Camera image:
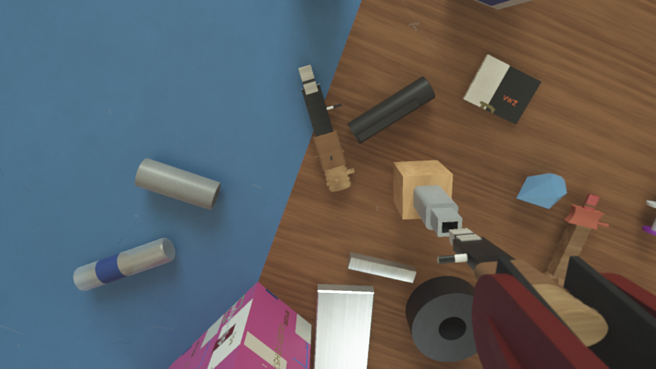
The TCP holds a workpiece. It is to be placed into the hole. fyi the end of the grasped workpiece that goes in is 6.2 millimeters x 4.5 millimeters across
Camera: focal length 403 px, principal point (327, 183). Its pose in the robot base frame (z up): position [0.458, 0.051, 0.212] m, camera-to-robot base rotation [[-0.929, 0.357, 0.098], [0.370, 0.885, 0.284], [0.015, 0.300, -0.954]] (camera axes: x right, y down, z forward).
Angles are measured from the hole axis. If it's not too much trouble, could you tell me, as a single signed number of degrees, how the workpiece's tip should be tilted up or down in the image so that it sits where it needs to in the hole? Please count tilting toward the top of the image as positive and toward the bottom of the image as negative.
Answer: +10°
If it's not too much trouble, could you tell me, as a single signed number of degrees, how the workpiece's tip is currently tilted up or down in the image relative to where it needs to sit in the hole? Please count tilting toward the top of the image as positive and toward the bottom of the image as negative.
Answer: -10°
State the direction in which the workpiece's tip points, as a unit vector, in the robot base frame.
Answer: [0.04, 0.18, -0.98]
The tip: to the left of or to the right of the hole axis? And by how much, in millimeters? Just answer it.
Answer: Left, 5.1 mm
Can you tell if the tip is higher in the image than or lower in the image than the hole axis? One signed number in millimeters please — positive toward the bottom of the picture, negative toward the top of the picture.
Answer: -7.5
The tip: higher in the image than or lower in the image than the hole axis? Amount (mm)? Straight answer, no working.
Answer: Higher, 7.5 mm
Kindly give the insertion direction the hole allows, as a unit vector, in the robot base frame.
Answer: [0.00, 0.00, -1.00]
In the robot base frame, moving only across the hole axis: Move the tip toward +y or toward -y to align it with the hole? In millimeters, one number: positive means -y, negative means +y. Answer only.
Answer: -8.9
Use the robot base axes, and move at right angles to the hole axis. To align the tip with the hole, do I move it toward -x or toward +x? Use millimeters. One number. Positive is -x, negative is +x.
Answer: 2.0
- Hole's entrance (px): (449, 227)
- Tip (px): (458, 235)
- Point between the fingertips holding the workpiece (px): (529, 298)
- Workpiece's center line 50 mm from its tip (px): (529, 294)
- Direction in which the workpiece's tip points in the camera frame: [0.01, -0.12, 0.99]
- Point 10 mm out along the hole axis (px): (457, 237)
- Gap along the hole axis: 23.8 mm
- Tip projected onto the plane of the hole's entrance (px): (438, 209)
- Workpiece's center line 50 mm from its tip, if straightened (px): (531, 331)
